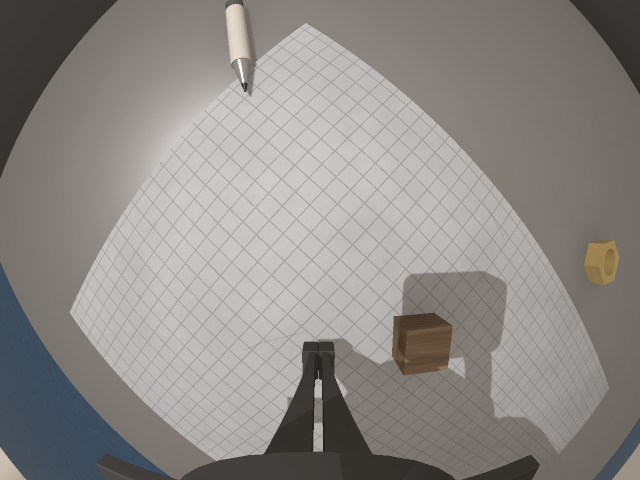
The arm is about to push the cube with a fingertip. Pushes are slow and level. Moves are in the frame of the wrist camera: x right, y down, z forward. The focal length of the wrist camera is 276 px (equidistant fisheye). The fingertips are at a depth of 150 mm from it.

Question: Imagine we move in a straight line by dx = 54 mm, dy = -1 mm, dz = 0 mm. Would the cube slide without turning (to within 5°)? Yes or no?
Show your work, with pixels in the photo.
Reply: The push goes from [318, 355] to [409, 349].
In the photo, it goes mostly right.
The center of mass is at [420, 342]. Projected to the push's height, it's at [425, 347].
The push's line passes through the center of mass.
Pushing right, through the center of mass, slides it with almost no turn.
Answer: Yes
